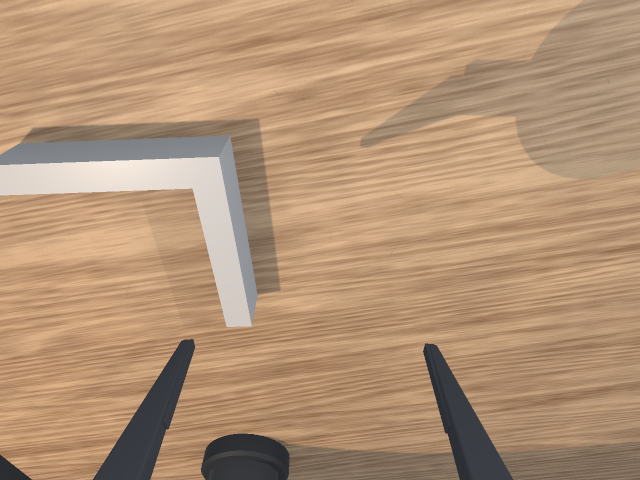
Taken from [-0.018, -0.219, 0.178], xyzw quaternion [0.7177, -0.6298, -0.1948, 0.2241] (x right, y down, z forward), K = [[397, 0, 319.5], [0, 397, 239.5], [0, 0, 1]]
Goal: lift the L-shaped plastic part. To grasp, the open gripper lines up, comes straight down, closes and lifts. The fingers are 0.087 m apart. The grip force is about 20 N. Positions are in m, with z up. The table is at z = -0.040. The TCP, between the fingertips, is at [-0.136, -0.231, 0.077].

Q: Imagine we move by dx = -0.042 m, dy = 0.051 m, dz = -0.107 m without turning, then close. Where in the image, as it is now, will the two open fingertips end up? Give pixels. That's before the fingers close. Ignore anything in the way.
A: [160, 250] and [294, 253]

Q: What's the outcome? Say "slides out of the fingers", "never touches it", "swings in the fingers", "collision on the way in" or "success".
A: success
